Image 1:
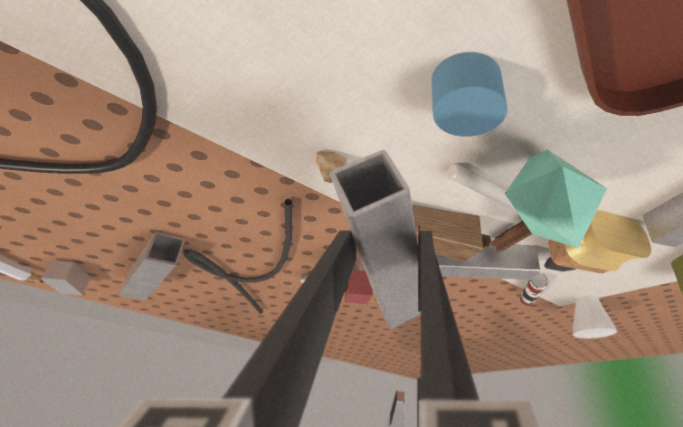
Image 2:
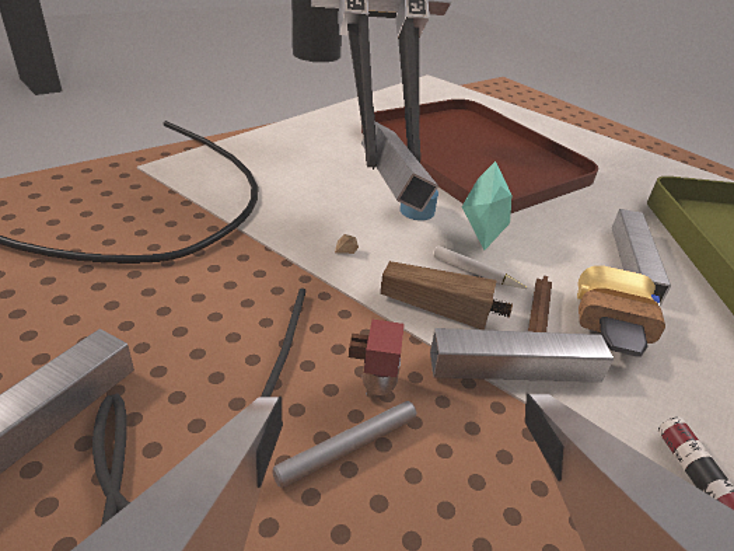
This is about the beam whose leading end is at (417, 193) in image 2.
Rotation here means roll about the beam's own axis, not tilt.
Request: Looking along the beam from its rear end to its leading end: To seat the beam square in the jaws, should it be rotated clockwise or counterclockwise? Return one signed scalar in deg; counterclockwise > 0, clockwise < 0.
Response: -27

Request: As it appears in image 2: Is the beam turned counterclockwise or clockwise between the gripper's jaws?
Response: clockwise

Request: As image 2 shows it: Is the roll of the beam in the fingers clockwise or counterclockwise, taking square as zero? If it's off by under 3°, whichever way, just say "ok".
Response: clockwise

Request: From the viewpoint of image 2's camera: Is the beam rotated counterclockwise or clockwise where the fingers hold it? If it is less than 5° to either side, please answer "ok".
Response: clockwise

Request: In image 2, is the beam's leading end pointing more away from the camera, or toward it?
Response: toward
